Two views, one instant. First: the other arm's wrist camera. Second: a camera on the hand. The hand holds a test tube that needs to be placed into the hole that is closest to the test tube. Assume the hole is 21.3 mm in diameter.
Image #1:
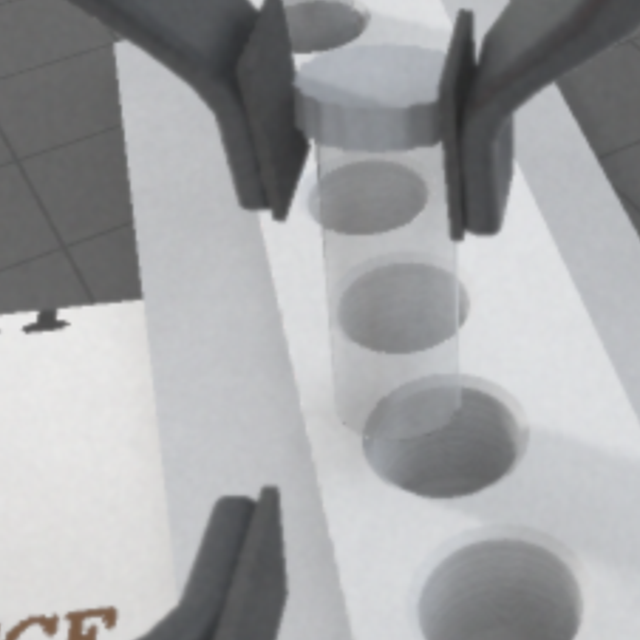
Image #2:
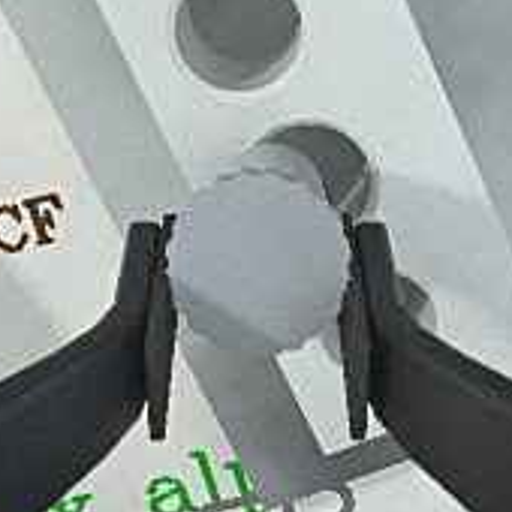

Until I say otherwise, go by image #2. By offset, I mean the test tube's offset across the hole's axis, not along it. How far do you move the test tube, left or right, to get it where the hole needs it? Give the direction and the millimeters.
6.6 mm right
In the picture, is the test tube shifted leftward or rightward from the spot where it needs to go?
It's shifted leftward.
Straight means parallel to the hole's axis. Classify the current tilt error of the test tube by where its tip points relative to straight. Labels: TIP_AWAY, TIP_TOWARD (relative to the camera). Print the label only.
TIP_AWAY
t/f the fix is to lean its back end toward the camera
false
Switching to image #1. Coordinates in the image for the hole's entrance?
(446, 433)
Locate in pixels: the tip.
(398, 408)
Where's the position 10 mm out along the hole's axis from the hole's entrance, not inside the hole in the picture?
(441, 385)
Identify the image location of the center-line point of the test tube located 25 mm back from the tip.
(390, 253)
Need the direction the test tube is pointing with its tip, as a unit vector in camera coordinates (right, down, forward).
[-0.01, 0.87, 0.50]
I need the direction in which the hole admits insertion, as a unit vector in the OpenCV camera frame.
[0.03, 0.74, 0.67]
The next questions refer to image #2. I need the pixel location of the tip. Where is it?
(270, 195)
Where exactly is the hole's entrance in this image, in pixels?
(310, 186)
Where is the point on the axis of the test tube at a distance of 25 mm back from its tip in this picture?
(265, 224)
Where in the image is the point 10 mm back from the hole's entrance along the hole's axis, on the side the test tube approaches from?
(310, 209)
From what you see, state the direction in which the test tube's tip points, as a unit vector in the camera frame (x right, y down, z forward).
[0.04, -0.03, 1.00]
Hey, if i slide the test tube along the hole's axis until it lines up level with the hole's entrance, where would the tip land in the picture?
(271, 185)
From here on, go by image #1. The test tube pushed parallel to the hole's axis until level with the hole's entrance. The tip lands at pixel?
(400, 429)
